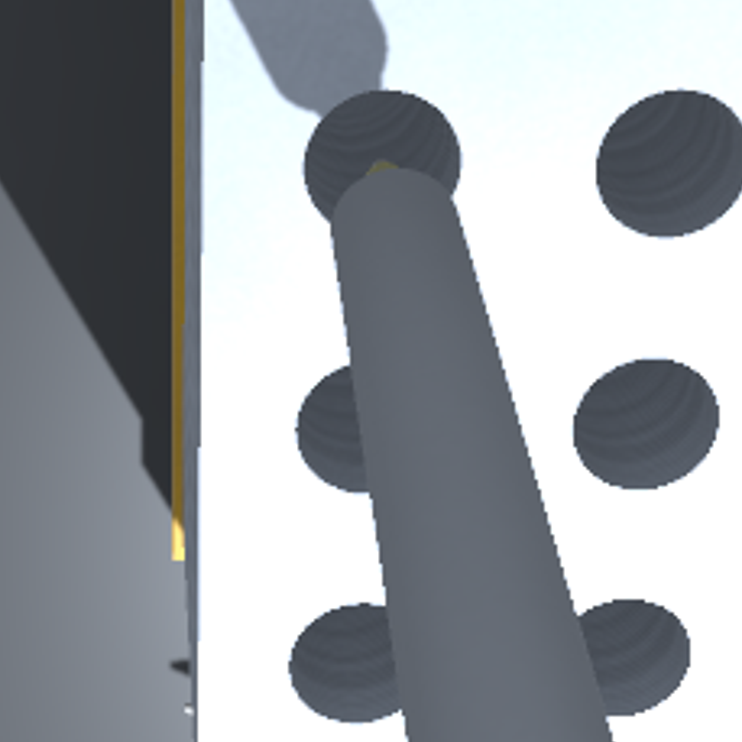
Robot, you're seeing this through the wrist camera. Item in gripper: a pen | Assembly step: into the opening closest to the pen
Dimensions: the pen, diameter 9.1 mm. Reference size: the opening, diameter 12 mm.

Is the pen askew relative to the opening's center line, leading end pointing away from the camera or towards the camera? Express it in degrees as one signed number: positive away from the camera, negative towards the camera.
-1
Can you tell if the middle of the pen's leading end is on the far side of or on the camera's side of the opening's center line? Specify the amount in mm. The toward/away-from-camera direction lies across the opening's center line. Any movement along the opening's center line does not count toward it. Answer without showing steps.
camera's side, 0.2 mm
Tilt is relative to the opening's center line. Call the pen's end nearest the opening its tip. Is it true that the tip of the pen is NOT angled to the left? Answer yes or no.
yes
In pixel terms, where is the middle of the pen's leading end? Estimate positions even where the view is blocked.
[381, 164]
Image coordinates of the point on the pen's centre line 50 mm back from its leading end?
[460, 521]
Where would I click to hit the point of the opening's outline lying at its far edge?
[405, 235]
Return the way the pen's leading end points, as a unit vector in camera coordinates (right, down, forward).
[-0.03, -0.42, 0.91]
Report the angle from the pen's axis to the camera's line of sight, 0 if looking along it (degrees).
23 degrees
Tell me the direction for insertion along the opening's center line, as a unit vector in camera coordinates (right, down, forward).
[-0.06, -0.39, 0.92]
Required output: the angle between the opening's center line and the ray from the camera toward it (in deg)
21 degrees
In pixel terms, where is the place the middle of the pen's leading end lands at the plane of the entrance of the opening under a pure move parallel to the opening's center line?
[380, 163]
